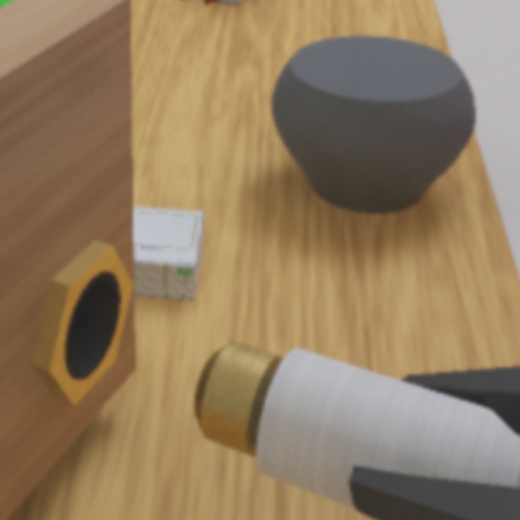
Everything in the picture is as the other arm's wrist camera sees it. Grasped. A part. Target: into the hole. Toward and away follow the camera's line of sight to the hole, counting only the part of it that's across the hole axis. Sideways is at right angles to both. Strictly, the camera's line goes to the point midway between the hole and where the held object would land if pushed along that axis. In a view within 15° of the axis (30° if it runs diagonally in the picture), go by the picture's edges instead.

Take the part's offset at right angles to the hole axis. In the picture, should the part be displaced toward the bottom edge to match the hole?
No

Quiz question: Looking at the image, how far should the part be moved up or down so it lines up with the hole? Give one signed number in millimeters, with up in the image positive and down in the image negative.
+3.6 mm

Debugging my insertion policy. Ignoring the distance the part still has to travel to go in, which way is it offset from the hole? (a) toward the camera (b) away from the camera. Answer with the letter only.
a
